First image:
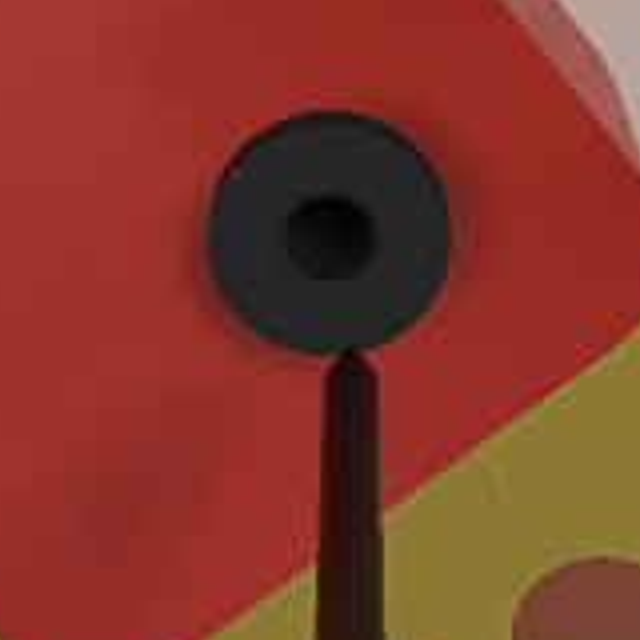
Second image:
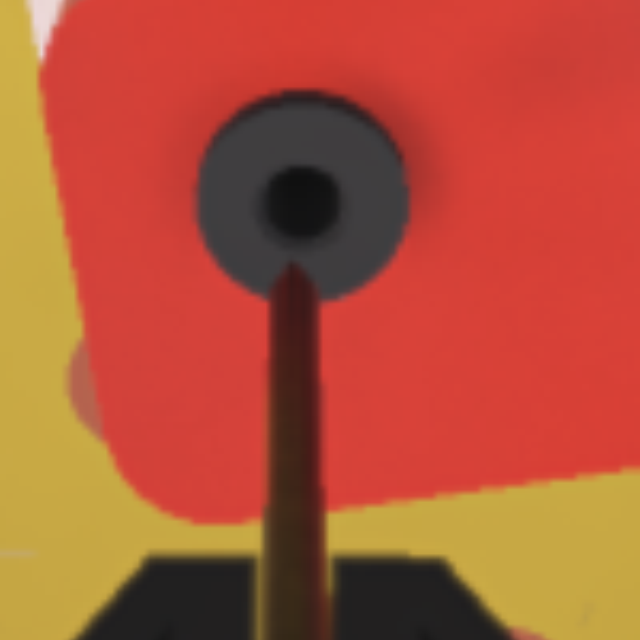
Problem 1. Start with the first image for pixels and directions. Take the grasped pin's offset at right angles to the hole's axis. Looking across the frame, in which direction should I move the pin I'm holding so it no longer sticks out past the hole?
To the left.
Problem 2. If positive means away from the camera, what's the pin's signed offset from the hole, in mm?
+1 mm
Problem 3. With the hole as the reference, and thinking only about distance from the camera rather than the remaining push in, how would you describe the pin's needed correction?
Closer to the camera
